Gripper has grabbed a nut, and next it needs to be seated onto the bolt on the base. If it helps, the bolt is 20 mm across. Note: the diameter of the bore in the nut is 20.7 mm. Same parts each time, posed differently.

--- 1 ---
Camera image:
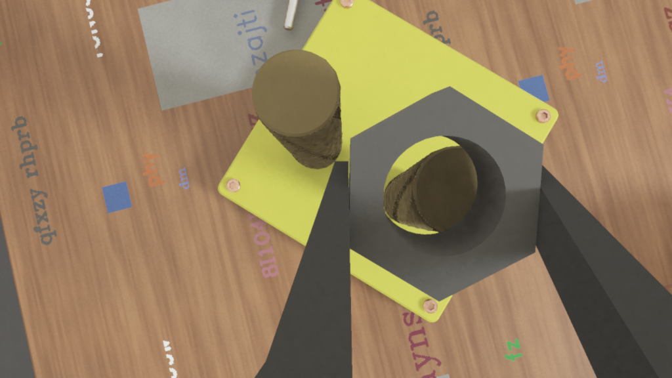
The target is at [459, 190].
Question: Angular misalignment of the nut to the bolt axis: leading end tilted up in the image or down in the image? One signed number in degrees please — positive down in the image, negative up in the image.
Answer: -10
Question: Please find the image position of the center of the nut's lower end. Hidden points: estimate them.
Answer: [426, 184]
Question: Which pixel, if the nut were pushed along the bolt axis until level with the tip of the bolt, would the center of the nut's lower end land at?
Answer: [424, 185]

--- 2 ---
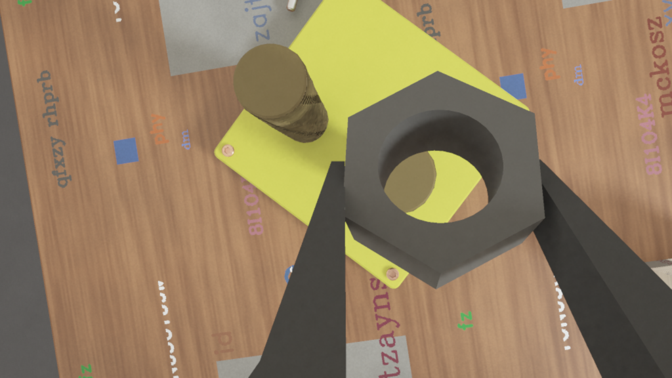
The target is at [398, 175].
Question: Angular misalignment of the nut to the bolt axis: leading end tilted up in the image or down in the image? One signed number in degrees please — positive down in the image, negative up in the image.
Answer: 21
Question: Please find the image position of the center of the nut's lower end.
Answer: [434, 197]
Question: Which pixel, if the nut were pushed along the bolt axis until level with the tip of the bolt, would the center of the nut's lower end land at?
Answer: [419, 193]

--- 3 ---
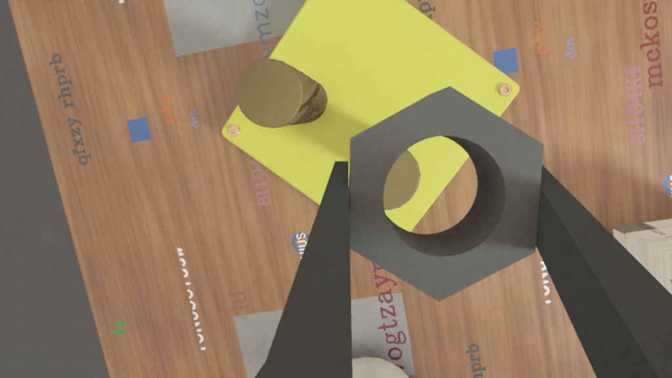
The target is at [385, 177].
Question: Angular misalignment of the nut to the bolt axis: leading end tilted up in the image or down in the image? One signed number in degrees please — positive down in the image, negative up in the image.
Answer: 2
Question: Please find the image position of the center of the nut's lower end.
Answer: [426, 184]
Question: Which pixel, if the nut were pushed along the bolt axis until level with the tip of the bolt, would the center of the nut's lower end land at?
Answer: [410, 165]

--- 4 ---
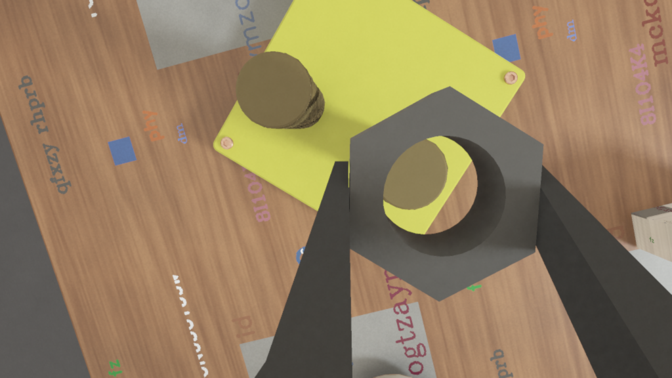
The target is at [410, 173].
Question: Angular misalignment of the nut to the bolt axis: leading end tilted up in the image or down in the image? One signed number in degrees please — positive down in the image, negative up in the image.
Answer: 0
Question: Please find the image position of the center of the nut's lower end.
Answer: [426, 184]
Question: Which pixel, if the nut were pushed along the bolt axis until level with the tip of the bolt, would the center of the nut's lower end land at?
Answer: [410, 173]

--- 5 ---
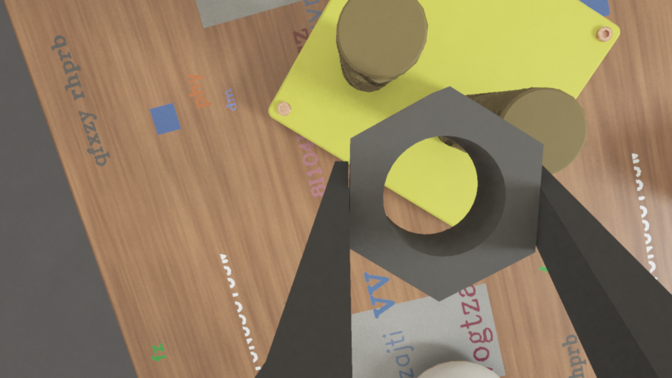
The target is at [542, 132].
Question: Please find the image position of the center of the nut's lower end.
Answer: [426, 184]
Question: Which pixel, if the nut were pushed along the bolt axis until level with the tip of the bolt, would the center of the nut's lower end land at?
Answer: [421, 179]
